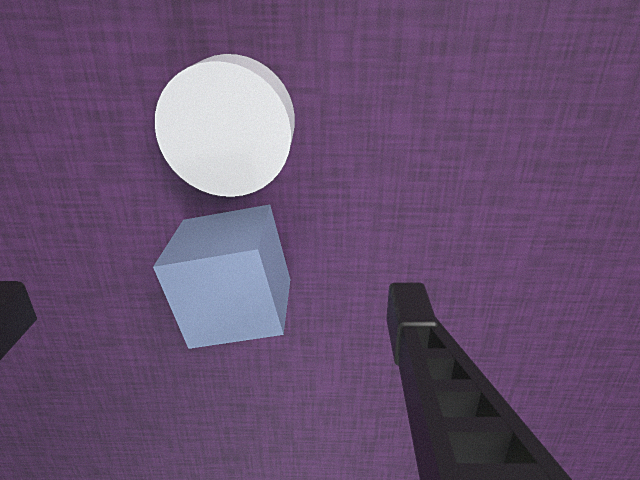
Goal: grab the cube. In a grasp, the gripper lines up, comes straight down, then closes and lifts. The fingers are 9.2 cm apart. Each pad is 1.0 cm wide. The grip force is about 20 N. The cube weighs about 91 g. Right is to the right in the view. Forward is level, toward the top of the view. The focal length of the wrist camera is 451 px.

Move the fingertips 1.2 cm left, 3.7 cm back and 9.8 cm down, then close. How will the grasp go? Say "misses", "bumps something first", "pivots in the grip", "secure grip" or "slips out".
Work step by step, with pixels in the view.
Open fingertips: [145, 243] and [333, 243]
Their height above the table: 1.8 cm
Way in: clear.
The fingers overlap it by 2.8 cm from their tips.
Width at the pads: 4.7 cm
Once gripped, the pads press on it head-on.
Weight: about 91 g
Center of mass: [230, 274], 1.6 cm horizontally from the middle of where it's gripped
The pads can hold that.
Answer: secure grip
